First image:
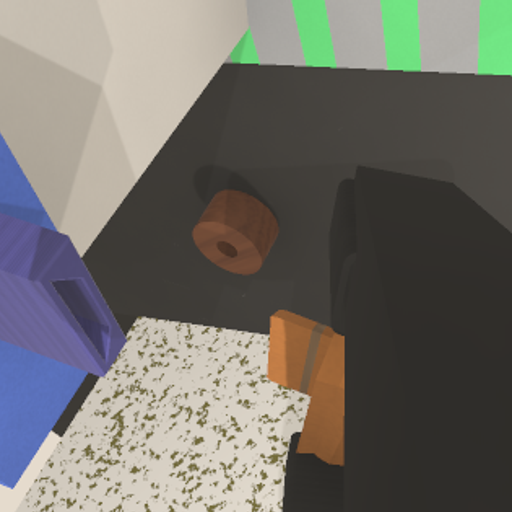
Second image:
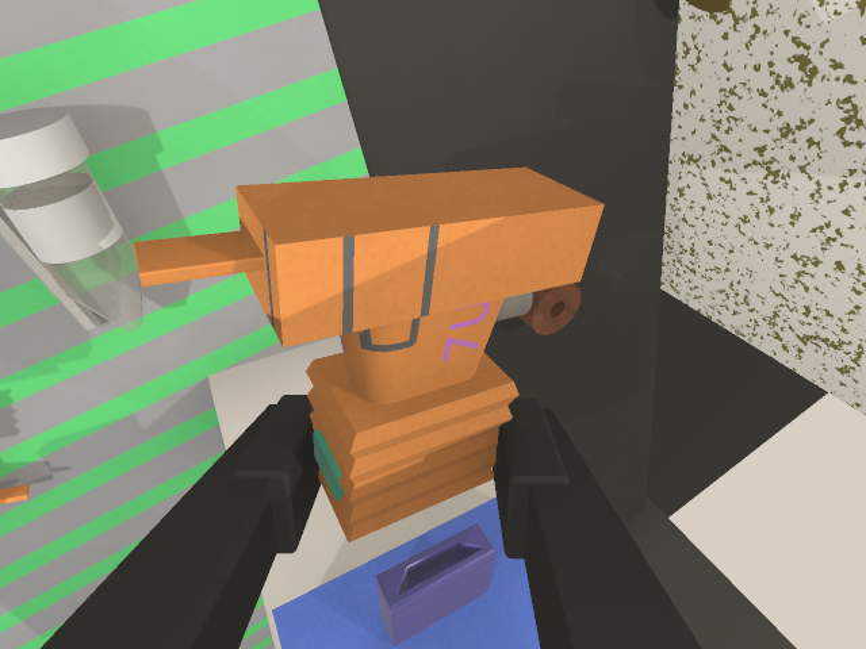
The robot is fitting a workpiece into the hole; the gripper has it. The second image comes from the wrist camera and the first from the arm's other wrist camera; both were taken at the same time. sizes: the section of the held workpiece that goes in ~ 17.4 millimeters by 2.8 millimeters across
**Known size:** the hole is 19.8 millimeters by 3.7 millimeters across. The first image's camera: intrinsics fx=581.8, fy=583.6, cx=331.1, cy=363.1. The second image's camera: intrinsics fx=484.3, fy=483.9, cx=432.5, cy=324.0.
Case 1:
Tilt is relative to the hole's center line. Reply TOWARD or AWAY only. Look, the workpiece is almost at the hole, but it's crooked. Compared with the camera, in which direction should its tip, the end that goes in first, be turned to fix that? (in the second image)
AWAY
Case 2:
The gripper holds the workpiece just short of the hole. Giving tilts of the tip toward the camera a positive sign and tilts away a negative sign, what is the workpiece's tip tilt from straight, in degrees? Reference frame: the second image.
+4°
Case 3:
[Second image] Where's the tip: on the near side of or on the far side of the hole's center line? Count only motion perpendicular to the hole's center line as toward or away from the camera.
Near side
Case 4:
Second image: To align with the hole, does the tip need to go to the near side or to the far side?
Far side
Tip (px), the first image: (272, 340)
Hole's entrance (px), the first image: (90, 315)
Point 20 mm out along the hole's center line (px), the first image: (227, 364)
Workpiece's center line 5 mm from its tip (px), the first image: (312, 356)
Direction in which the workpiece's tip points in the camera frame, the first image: [-0.93, -0.36, 0.03]
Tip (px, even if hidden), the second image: (400, 495)
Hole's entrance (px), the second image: (437, 562)
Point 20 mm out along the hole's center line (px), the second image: (439, 507)
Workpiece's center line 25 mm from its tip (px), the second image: (412, 382)
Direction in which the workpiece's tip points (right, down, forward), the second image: [-0.11, 0.83, 0.55]
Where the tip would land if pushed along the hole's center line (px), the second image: (404, 568)
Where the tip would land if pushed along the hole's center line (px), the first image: (80, 275)
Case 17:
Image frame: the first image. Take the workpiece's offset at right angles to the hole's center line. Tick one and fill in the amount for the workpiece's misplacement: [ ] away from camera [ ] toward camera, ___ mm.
Toward camera, 5.0 mm
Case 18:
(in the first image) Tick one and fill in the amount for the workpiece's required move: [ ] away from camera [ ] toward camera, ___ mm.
Away from camera, 5.0 mm
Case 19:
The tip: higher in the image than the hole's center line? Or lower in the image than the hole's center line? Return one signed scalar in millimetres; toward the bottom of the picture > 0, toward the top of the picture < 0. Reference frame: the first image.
-4.5
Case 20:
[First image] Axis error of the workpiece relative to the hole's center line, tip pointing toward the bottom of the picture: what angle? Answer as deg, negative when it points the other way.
-2
